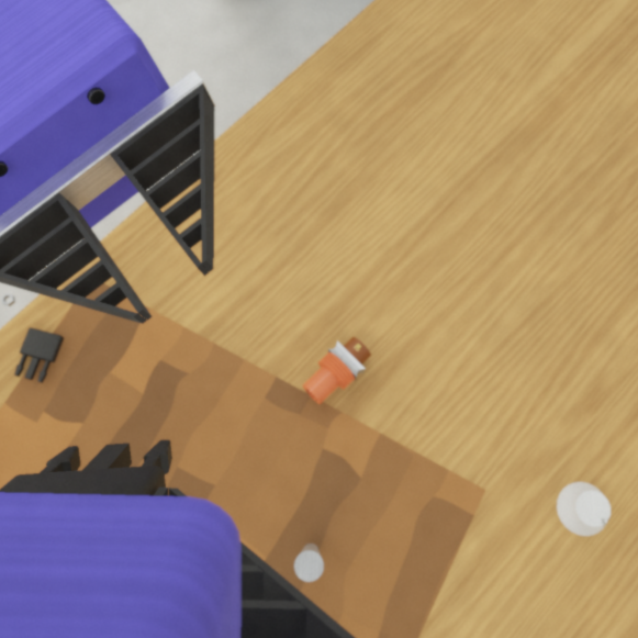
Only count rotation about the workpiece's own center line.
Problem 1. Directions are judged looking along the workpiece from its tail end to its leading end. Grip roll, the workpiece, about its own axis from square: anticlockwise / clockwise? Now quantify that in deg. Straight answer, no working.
5 deg anticlockwise

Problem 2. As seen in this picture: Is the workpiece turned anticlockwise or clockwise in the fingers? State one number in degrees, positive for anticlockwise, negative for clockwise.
+5

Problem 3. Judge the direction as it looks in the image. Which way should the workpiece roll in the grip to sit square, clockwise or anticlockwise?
Clockwise
